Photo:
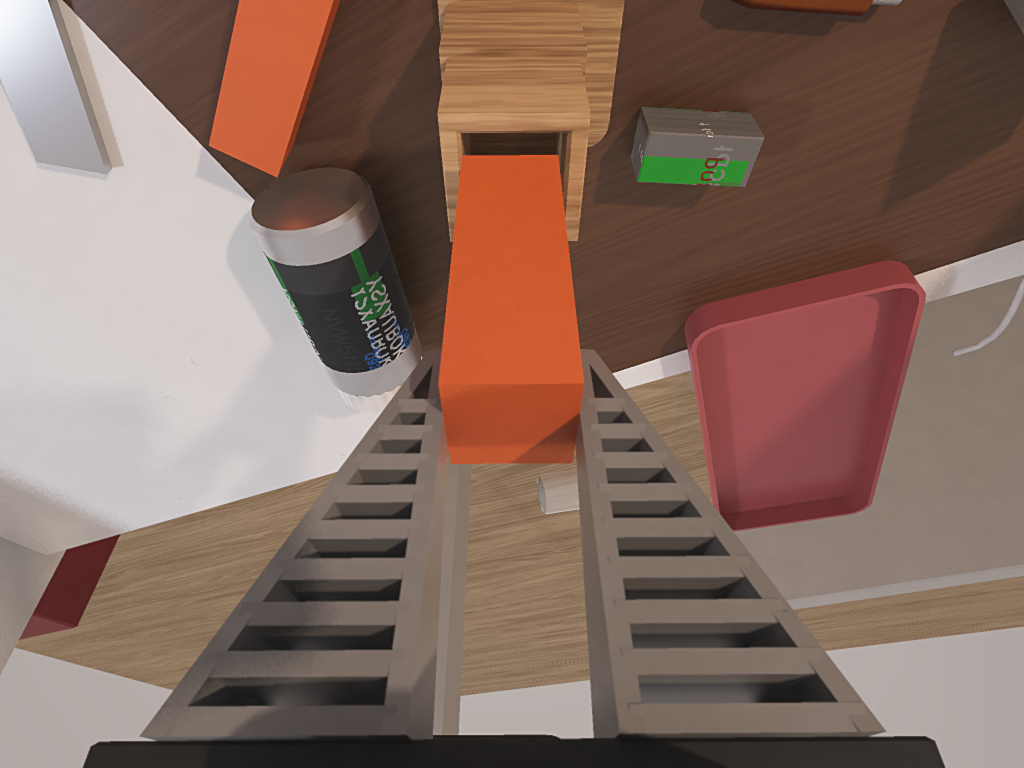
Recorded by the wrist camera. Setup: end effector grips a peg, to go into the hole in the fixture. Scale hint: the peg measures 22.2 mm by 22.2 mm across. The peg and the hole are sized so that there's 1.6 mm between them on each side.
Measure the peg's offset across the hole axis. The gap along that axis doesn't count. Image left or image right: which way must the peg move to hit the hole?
Image right
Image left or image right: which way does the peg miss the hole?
Image left
